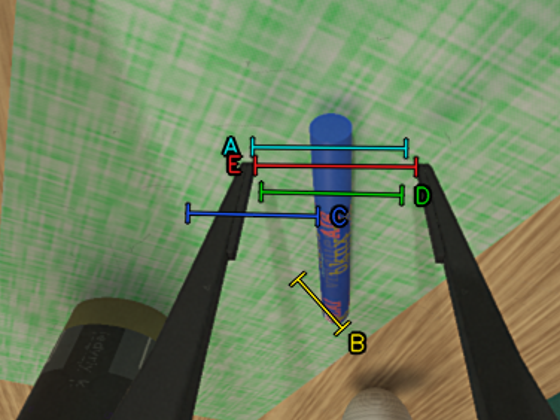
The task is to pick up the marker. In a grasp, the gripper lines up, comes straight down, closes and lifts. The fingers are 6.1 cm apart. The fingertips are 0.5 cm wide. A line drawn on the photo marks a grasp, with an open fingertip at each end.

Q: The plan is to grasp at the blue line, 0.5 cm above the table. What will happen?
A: A finger hits the marker on the way in.
